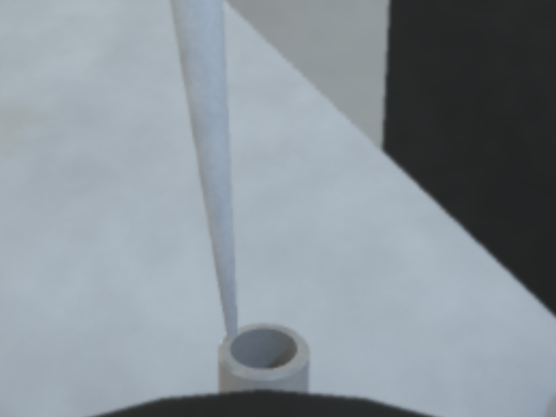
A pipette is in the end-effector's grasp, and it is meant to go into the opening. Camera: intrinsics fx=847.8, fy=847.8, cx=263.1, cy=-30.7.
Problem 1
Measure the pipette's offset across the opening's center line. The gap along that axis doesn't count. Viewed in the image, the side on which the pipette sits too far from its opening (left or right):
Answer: Left

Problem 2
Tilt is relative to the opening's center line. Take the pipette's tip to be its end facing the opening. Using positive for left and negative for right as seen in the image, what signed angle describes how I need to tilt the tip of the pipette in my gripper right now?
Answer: 5.3°
